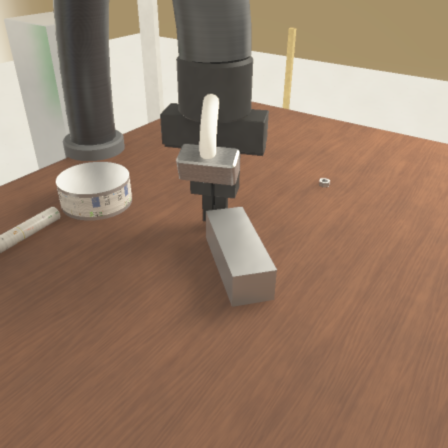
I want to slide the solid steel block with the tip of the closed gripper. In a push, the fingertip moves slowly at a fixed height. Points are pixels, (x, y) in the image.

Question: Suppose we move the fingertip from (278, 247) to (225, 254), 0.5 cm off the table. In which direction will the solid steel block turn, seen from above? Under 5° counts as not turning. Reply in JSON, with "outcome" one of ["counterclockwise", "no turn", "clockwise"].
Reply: {"outcome": "counterclockwise"}
